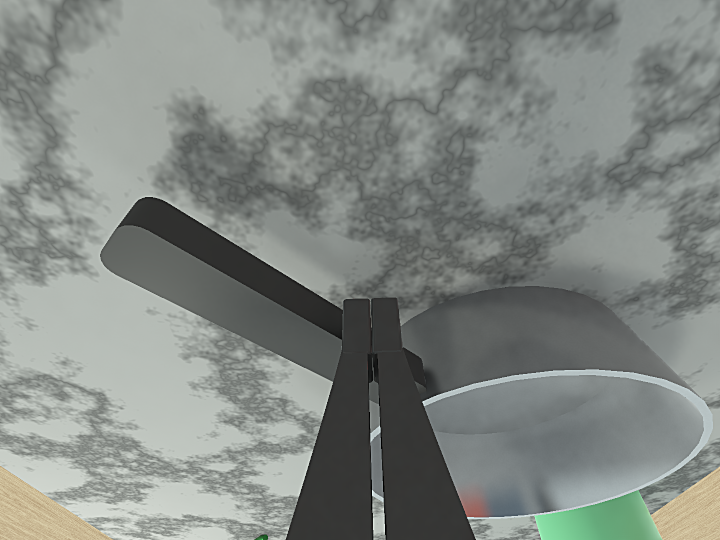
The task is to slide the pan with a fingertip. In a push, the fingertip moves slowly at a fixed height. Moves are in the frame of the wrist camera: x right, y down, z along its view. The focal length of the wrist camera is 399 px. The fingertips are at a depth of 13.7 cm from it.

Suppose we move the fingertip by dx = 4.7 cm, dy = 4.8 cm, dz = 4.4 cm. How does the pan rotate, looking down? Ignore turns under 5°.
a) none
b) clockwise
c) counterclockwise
a

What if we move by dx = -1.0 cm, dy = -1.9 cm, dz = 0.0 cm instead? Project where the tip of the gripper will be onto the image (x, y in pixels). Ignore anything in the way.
[341, 258]

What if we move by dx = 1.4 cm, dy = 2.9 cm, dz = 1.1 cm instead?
[406, 388]

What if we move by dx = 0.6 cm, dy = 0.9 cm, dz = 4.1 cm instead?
[382, 322]

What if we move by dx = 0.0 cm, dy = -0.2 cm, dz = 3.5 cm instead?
[368, 301]

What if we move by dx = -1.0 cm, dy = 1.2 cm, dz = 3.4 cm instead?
[345, 334]

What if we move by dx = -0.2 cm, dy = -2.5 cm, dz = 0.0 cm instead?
[366, 240]

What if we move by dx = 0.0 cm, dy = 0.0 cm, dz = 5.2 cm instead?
[367, 301]
